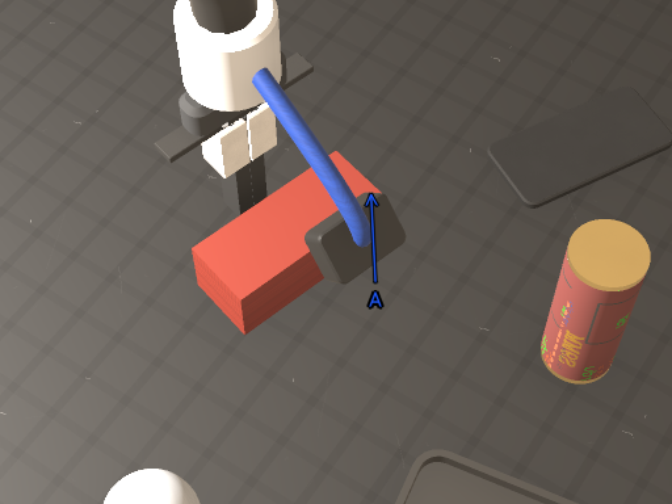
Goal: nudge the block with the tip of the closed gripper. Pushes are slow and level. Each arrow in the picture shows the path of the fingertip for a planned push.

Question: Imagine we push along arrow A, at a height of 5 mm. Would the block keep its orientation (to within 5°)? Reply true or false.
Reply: false

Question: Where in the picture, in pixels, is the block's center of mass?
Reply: [291, 241]

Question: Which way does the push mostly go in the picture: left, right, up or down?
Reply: up

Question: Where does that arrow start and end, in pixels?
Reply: From [375, 281] to [371, 194]
